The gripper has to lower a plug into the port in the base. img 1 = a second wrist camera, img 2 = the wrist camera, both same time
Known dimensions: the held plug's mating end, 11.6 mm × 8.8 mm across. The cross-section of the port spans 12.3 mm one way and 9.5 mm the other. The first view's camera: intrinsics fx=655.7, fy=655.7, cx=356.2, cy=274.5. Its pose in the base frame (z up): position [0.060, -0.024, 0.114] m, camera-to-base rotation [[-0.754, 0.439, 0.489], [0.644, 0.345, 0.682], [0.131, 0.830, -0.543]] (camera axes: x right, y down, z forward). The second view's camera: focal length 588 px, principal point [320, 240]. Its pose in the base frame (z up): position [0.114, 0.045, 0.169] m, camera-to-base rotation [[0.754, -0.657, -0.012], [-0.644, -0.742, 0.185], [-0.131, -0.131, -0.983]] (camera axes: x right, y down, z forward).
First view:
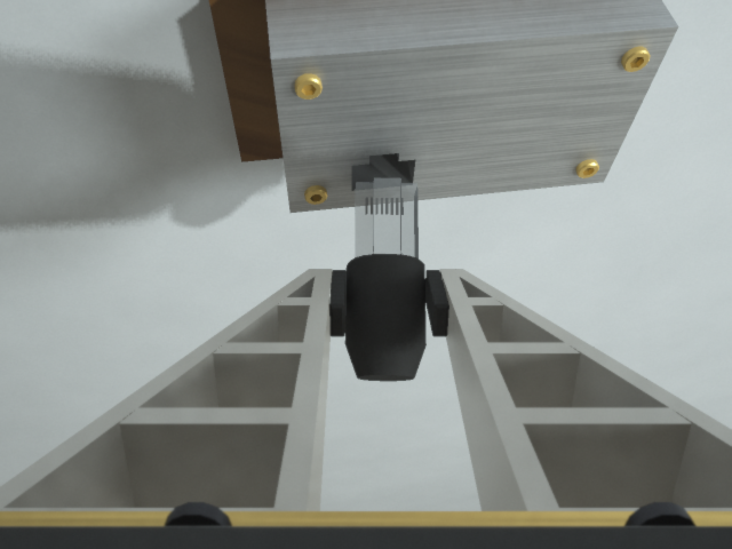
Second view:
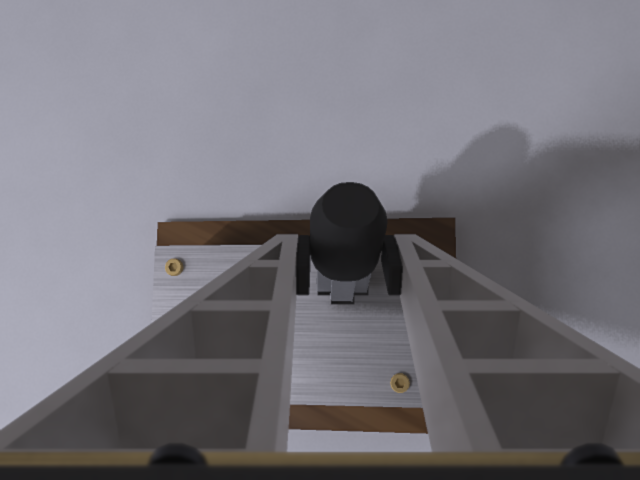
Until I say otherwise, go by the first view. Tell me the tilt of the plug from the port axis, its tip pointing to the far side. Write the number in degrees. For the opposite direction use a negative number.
-16
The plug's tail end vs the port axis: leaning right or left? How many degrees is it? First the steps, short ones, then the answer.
Tip at [385, 188]
30 mm back along its center line: [385, 343]
If it were straight, that would be at [413, 324]
The difference has a component of 31.9 px left
At about 5.76 px/mm, that's 31.9 / 5.76 = 5.5 mm
Its tail end leans asin(5.5 / 30) = 11° that way, so its tip points right
Answer: 11° left
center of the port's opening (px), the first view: [383, 175]
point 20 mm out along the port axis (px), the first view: [400, 259]
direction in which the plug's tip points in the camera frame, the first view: [0.01, -0.96, 0.27]
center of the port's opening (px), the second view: [342, 280]
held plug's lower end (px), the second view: [341, 279]
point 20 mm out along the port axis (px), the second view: [333, 273]
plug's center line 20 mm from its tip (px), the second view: [345, 243]
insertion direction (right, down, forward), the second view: [0.13, 0.13, 0.98]
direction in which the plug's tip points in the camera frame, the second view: [-0.01, 0.43, 0.90]
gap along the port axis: 3.4 mm
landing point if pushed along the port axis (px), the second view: [342, 280]
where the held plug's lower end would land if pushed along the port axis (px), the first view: [382, 175]
